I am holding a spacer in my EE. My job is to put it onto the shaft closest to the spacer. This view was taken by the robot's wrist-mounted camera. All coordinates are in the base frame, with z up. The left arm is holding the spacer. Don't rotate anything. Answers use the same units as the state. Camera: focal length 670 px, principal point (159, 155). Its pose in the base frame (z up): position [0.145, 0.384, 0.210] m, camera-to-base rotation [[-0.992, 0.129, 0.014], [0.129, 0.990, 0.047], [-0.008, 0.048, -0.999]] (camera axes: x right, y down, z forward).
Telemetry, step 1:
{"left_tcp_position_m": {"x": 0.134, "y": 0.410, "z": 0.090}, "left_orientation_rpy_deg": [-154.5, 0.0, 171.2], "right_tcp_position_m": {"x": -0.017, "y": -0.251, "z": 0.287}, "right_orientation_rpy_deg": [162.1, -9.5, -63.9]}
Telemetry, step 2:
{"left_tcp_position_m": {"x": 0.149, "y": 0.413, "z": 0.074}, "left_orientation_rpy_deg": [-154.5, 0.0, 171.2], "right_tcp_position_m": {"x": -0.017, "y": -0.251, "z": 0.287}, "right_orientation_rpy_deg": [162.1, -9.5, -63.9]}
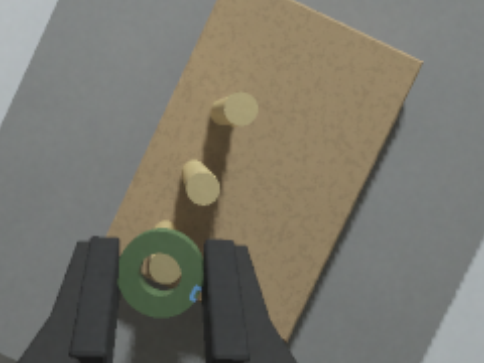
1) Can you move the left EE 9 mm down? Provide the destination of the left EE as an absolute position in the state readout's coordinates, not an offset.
{"x": 0.149, "y": 0.413, "z": 0.065}
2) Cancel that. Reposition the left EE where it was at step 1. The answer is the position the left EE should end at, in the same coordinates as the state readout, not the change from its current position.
{"x": 0.134, "y": 0.410, "z": 0.090}
